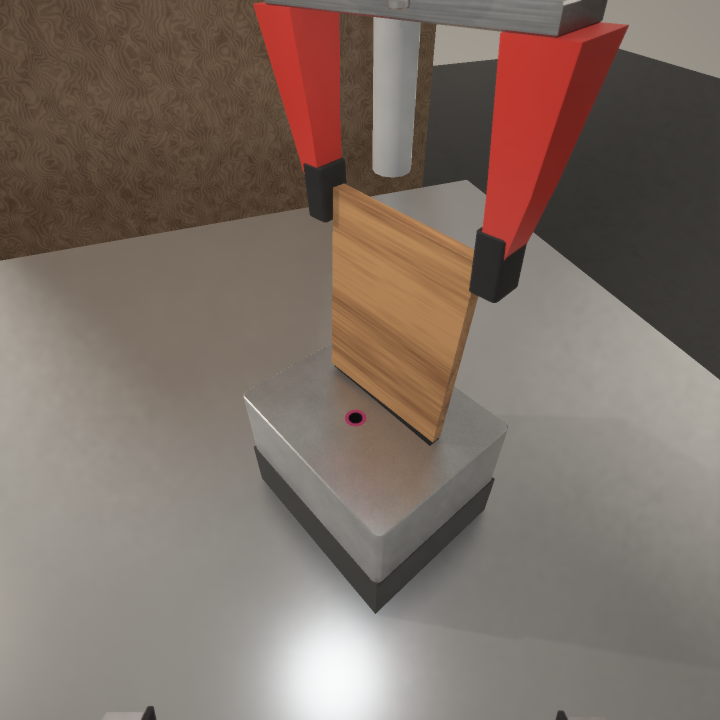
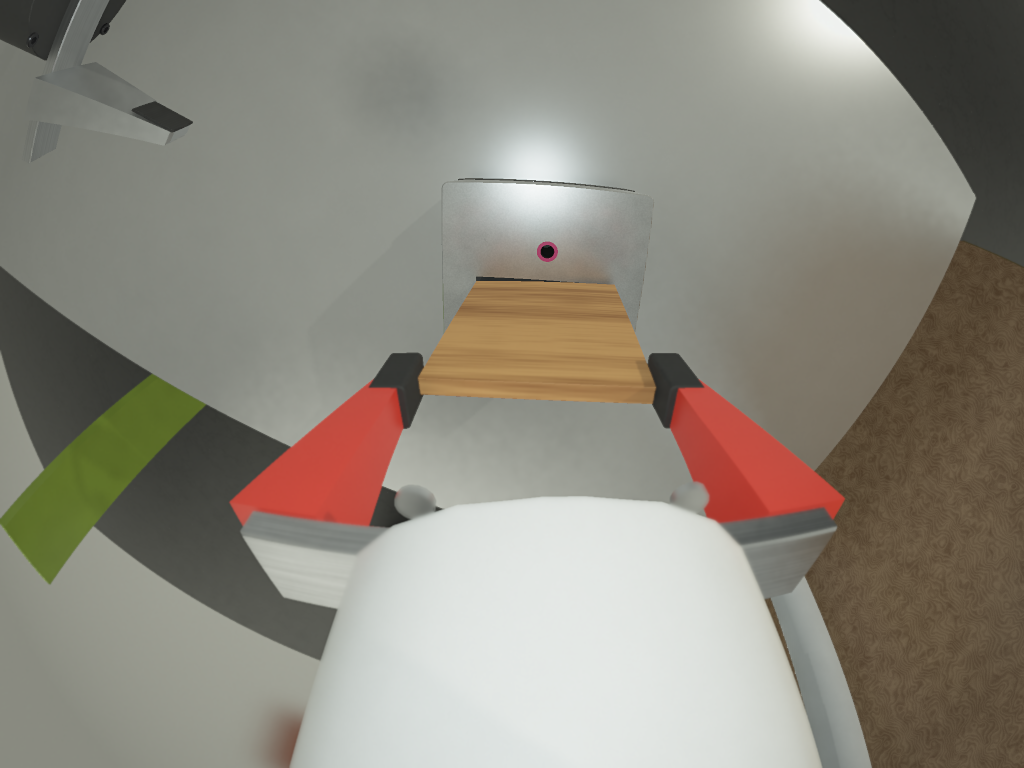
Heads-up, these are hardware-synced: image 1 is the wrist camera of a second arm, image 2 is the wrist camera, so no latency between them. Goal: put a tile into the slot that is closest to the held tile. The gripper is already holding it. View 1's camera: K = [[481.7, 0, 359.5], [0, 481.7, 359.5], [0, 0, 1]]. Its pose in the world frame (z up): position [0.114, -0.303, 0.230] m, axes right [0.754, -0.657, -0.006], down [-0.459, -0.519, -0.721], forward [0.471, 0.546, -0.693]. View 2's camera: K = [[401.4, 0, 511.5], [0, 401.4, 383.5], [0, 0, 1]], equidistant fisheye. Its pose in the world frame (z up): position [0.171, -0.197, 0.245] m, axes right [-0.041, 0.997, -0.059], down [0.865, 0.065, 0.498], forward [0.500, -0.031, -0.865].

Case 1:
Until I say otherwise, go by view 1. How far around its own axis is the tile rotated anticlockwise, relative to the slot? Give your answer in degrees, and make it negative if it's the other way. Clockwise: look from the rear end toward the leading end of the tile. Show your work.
Across its leading end, its midline runs from x=335, y=360 to x=436, y=439
Matched to the slot, that would run from x=338, y=358 to x=433, y=441
So it's rolled about 3° anticlockwise
=> 3
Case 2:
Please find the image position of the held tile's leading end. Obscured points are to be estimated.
x=382, y=397
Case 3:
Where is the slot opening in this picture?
x=382, y=399
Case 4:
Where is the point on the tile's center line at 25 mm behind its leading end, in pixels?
x=387, y=361
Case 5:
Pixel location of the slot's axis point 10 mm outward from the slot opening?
x=383, y=385
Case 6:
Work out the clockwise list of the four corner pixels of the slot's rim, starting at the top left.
x=333, y=365, x=343, y=360, x=439, y=438, x=429, y=446
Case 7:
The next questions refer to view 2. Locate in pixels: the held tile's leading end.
x=545, y=287
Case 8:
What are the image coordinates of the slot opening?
x=544, y=286
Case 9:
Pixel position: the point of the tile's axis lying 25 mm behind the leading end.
x=543, y=304
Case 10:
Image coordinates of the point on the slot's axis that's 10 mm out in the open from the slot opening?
x=545, y=291
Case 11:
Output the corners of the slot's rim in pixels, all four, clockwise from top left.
x=476, y=276, x=613, y=285, x=612, y=297, x=475, y=288
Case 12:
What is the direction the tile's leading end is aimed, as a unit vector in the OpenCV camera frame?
[0.10, -0.52, 0.85]
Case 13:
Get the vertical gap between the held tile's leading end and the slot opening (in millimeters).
1.7 mm
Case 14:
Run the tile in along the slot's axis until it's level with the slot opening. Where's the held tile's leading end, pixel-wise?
x=545, y=286
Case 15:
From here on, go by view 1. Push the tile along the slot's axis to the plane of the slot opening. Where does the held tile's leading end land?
x=382, y=399
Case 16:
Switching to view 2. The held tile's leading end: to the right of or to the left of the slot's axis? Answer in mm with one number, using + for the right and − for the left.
0.1
